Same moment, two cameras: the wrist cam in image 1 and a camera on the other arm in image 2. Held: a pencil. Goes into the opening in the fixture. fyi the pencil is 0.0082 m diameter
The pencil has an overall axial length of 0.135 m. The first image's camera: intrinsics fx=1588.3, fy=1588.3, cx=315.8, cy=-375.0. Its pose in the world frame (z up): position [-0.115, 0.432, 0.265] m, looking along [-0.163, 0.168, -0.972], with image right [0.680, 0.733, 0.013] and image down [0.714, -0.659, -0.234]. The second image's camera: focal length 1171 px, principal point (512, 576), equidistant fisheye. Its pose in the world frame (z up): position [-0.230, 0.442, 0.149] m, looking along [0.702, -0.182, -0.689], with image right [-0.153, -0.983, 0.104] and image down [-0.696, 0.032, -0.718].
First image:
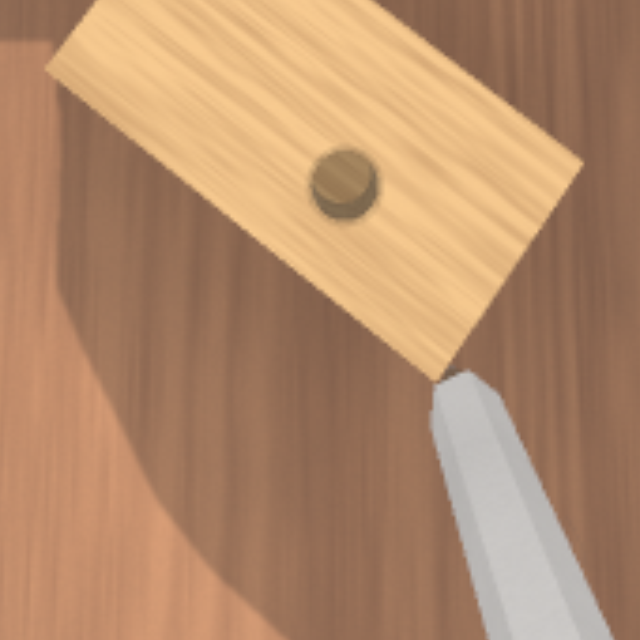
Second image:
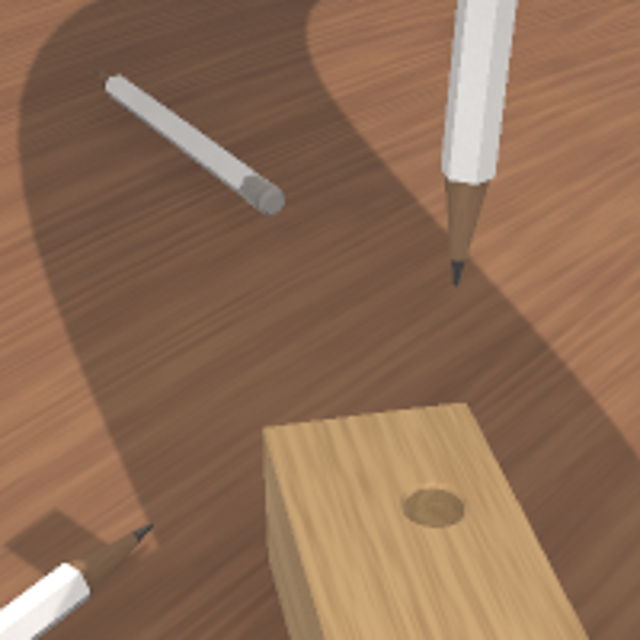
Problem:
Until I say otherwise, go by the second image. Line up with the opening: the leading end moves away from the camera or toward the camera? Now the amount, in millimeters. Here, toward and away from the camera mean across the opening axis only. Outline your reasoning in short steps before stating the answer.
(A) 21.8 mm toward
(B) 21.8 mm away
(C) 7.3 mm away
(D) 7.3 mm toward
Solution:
Leading end at (455, 284), opening at (434, 504)
Gap along the axis ≈ 26.9 mm
Pushed straight in, it lands at (443, 421)
Its miss has a component of 83.1 px away from the camera
Scale that way ≈ 3.81 px/mm
Offset = 83.1 / 3.81 = 21.8 mm
Answer: A
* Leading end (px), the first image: (450, 370)
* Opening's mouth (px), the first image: (345, 186)
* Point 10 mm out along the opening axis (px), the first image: (347, 194)
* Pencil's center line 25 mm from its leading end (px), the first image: (469, 423)
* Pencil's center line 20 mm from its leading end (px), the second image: (468, 169)
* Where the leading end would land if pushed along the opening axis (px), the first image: (431, 326)
